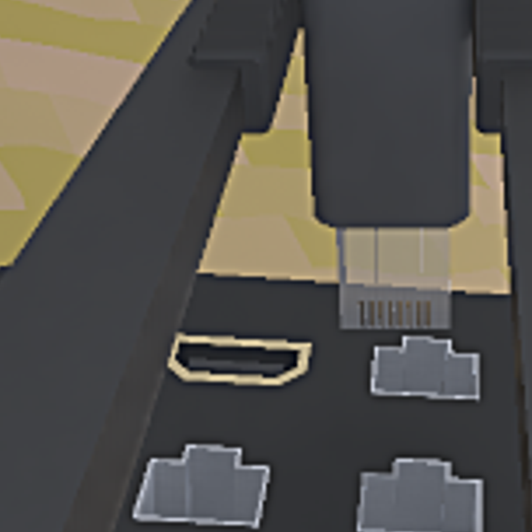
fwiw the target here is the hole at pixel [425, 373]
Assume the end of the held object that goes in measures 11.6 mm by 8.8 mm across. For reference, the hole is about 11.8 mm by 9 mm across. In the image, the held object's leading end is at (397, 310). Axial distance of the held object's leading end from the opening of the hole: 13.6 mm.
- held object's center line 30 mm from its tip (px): (390, 66)
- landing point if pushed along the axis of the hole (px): (389, 405)
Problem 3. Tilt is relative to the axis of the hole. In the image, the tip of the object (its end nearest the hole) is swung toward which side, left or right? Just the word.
right
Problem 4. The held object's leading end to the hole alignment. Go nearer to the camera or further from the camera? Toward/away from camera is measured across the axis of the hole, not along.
further
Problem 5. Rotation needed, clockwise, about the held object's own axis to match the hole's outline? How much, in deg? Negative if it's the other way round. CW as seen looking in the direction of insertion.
0
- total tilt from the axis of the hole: 5°
